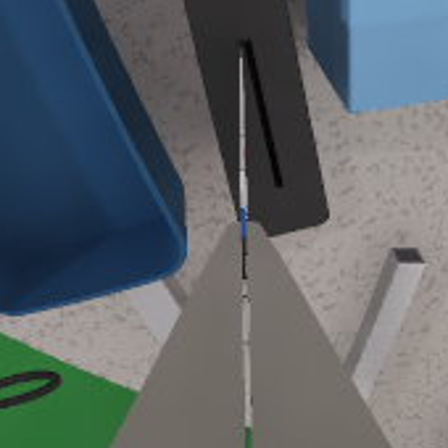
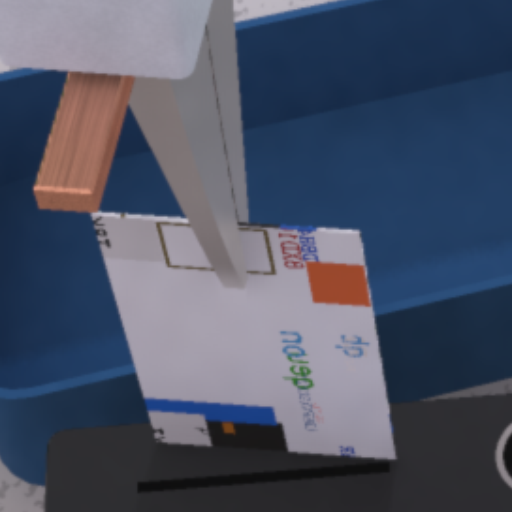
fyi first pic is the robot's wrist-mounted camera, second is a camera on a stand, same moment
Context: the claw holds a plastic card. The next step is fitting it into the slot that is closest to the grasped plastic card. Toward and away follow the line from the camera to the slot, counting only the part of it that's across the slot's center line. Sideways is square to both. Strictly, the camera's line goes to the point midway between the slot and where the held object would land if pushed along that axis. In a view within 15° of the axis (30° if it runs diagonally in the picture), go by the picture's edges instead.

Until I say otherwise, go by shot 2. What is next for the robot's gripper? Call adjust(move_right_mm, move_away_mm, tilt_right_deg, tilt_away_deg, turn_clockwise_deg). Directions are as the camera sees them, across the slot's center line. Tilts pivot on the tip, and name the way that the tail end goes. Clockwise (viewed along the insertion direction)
adjust(-4.3, -5.6, -2, -5, -10)
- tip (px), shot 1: (242, 115)
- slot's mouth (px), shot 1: (264, 117)
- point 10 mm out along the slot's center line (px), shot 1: (268, 130)
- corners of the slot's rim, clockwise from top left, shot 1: (242, 41), (250, 39), (283, 186), (276, 188)
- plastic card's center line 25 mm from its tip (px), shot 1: (243, 150)
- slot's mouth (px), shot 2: (264, 477)
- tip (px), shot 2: (276, 449)
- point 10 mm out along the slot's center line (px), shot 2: (258, 457)
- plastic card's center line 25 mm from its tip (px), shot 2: (263, 388)
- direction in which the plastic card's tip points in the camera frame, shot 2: [-0.03, 0.62, 0.78]
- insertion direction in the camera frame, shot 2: [-0.03, 0.55, 0.84]
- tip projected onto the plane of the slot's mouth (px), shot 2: (277, 450)
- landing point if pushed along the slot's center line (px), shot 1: (242, 114)
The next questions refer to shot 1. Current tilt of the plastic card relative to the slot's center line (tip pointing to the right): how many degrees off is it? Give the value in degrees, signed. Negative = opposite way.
5
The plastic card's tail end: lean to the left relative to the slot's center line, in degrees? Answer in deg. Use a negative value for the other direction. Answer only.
5
